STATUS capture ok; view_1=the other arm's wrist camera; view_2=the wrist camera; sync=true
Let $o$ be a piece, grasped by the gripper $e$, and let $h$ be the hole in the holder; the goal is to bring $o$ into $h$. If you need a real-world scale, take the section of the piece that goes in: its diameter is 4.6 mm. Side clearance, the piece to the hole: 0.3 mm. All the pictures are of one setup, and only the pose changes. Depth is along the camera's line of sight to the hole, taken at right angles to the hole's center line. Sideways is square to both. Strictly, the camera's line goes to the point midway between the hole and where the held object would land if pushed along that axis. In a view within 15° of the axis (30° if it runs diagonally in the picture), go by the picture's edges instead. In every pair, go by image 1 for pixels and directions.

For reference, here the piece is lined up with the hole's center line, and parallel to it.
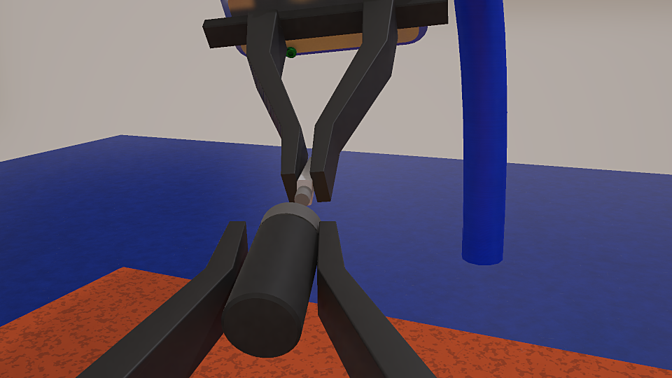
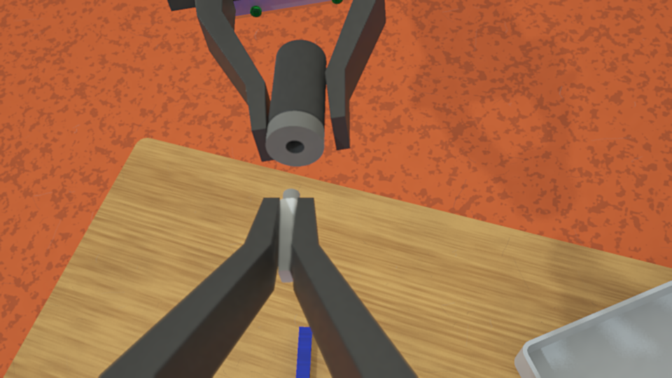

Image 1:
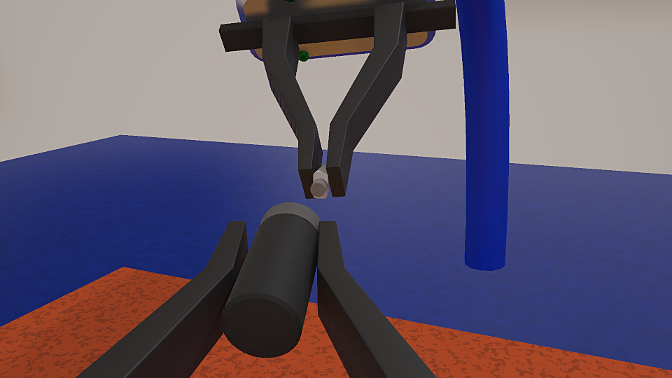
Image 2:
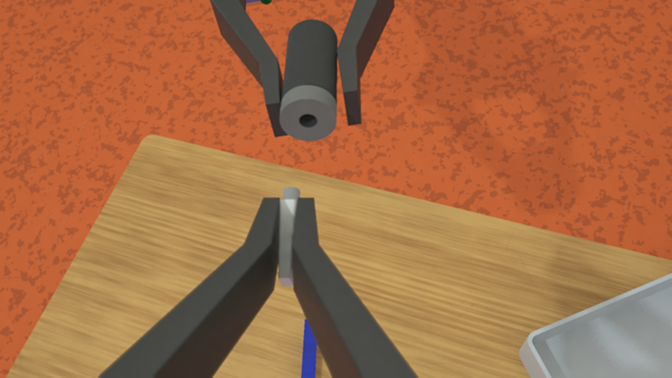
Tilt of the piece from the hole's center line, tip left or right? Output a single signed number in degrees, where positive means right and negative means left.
-5
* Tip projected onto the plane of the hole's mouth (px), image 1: x=305, y=233

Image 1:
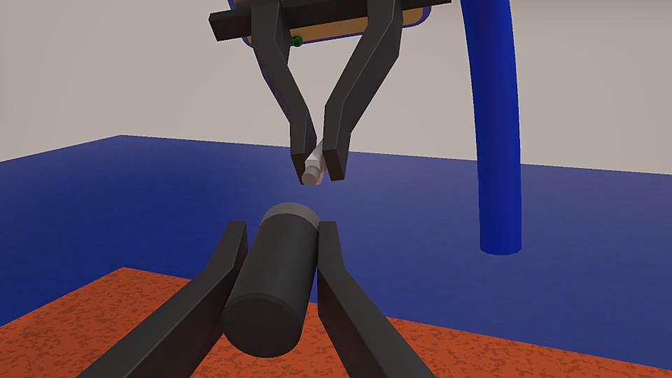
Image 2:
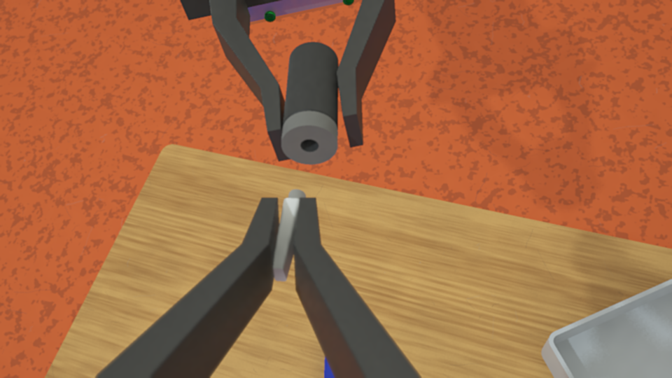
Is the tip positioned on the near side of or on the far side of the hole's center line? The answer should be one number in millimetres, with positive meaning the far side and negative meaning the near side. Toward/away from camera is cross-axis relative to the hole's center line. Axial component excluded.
-5
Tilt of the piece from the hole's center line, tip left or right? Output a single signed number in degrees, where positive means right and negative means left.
-5
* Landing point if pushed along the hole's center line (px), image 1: x=297, y=216

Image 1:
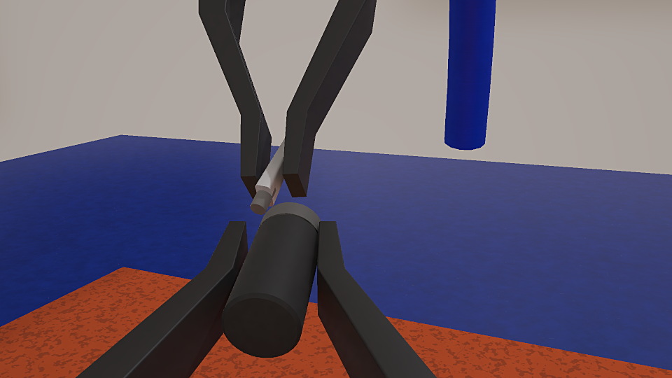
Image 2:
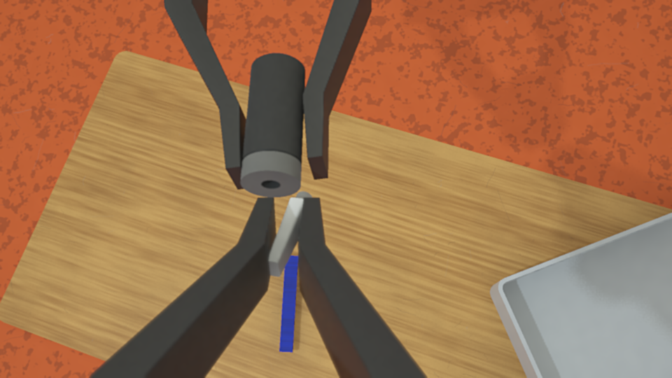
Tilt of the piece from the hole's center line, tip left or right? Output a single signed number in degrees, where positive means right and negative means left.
-3
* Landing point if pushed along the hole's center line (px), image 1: x=253, y=219

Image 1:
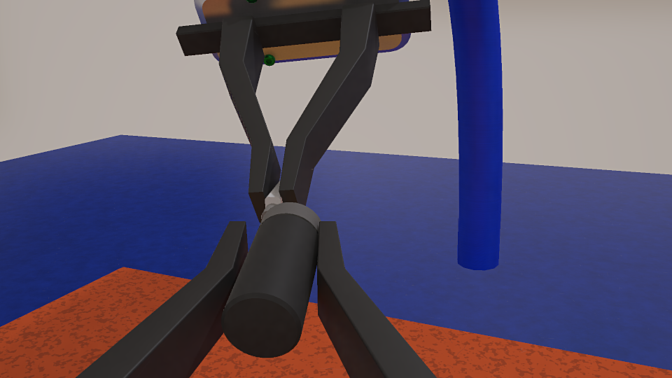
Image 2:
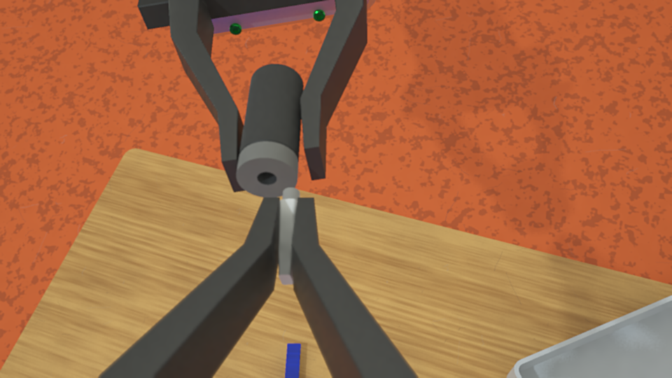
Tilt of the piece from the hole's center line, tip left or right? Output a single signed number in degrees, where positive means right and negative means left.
-2
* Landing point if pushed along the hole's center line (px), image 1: x=265, y=228

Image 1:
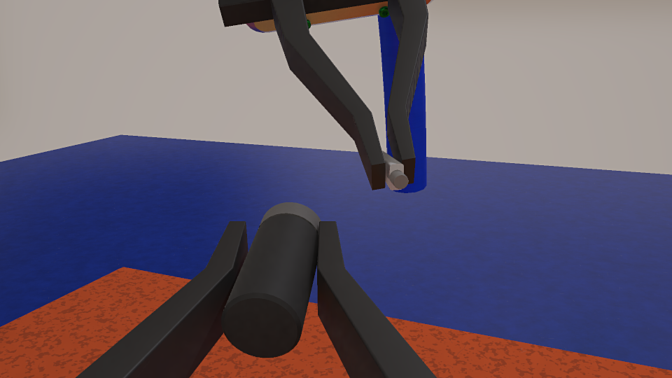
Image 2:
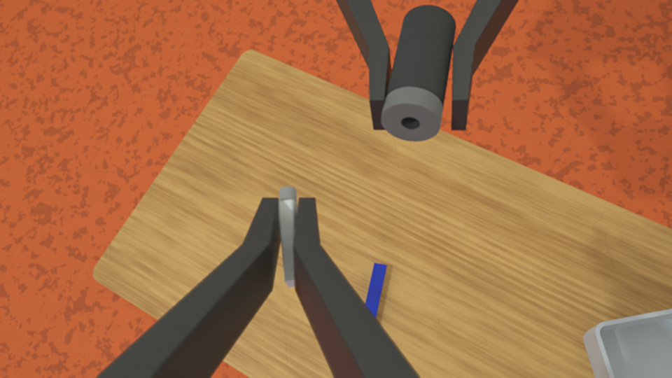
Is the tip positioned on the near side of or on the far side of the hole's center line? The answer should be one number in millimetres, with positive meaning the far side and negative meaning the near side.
-6
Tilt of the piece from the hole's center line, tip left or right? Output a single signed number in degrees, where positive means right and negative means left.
+15
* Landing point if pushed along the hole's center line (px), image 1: x=401, y=227
